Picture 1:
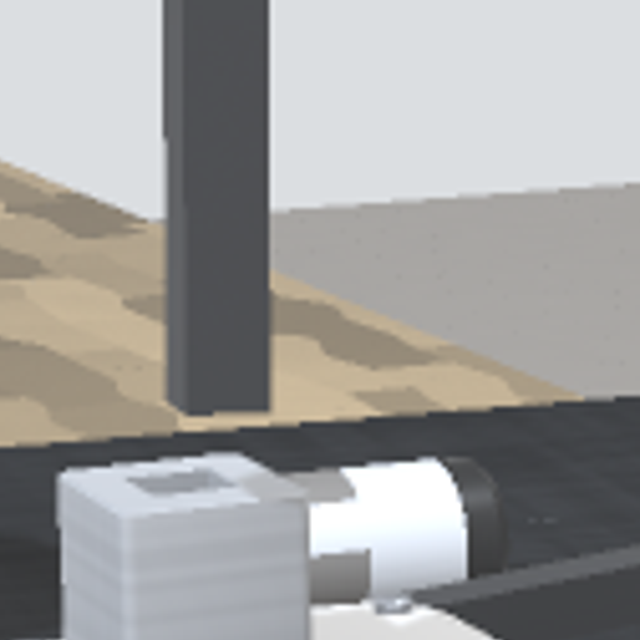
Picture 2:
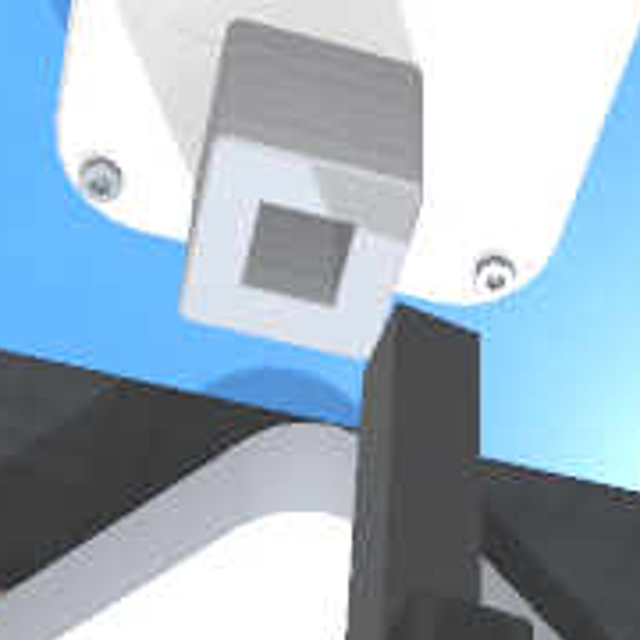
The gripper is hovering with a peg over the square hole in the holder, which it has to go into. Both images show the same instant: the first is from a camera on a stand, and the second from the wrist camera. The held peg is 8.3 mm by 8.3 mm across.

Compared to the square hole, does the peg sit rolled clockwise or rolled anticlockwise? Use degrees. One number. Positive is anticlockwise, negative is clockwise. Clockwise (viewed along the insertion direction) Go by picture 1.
-8
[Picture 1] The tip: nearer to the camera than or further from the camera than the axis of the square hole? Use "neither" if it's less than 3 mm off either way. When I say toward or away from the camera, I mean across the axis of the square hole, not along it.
Nearer
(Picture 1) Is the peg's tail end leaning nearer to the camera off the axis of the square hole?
No
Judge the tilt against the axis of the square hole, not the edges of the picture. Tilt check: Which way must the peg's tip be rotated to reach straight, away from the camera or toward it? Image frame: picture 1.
The tip must be rotated 2° away from the camera.
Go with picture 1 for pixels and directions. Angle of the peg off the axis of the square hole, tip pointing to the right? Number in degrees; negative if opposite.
-1
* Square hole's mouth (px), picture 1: (181, 481)
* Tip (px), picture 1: (218, 407)
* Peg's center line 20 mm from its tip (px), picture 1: (216, 199)
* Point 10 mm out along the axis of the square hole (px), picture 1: (178, 383)
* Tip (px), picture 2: (420, 353)
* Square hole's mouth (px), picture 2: (297, 256)
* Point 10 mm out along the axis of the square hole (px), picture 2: (293, 318)
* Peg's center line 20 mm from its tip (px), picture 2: (416, 484)
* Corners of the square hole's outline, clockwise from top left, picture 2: (260, 202), (355, 226), (332, 307), (240, 285)
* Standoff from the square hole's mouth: 10 mm
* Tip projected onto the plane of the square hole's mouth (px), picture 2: (420, 291)
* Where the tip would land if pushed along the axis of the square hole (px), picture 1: (221, 507)
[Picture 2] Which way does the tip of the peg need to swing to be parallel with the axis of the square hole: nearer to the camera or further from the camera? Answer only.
Nearer
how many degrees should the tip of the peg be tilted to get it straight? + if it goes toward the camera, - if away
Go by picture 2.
+3°
